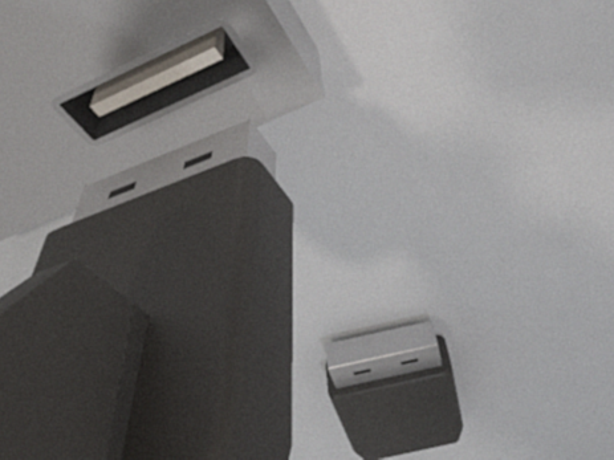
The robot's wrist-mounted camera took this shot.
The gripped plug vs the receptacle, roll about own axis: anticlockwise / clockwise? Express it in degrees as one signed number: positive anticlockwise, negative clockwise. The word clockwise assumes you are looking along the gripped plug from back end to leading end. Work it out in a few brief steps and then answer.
Across its leading end, its midline runs from [100, 200] to [263, 135]
Matched to the receptacle, that would run from [100, 200] to [263, 135]
So it's rolled about 0°
Final answer: 0
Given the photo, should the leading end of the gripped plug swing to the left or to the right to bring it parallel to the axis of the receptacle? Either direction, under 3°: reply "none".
none
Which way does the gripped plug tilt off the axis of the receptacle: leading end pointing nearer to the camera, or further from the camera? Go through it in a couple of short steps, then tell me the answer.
If it were straight, the gripped plug would be seen about 41° from end-on
It's seen about 44° from end-on
Its back end leans 44 - 41 = 3° further from the camera, so its leading end points nearer to the camera
Final answer: Nearer
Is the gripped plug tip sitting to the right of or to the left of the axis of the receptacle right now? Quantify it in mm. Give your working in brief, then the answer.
Leading end at [179, 169], receptacle at [154, 86]
Gap along the axis ≈ 10.1 mm
Pushed straight in, it lands at [186, 121]
Its miss has a component of 37.6 px to the right
Scale that way ≈ 7.8 px/mm
Offset = 37.6 / 7.8 = 4.8 mm
Final answer: Right, 4.8 mm
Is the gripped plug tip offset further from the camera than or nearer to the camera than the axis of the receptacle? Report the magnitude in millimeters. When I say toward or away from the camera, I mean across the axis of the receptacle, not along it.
Further, 4.7 mm
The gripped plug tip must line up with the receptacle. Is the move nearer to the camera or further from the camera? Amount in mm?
Nearer, 4.7 mm
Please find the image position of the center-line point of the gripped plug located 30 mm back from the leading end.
[136, 396]
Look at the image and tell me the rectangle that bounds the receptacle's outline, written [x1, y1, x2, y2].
[58, 25, 251, 140]
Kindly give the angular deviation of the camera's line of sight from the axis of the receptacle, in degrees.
35°
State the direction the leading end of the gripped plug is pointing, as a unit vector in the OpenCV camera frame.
[-0.08, -0.67, 0.74]
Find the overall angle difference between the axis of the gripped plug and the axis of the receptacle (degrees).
4°
